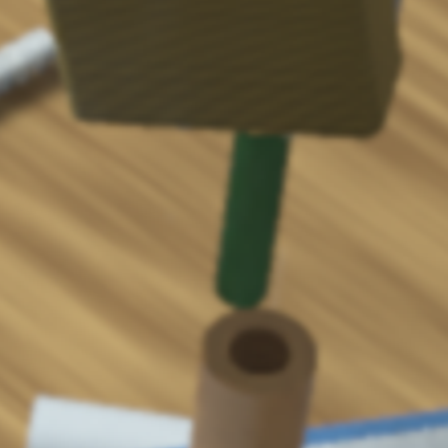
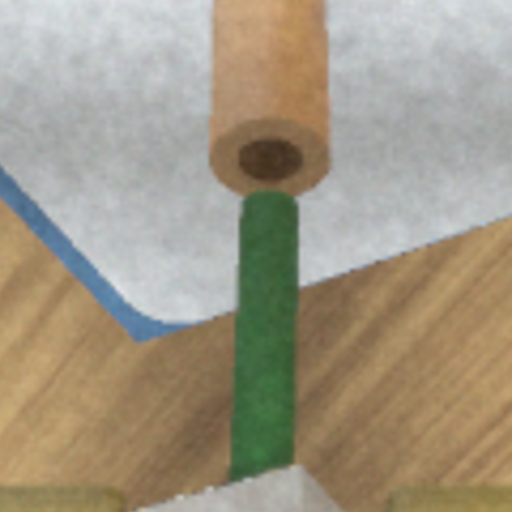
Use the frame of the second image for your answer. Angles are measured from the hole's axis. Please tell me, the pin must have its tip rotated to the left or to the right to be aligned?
To the left.
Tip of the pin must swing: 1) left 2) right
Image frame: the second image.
1
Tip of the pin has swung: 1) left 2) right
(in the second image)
2
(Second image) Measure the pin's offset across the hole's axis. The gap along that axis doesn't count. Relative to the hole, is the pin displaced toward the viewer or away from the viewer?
Toward the viewer
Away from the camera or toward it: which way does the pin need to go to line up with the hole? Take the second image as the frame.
away
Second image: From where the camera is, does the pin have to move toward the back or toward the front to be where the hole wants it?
back
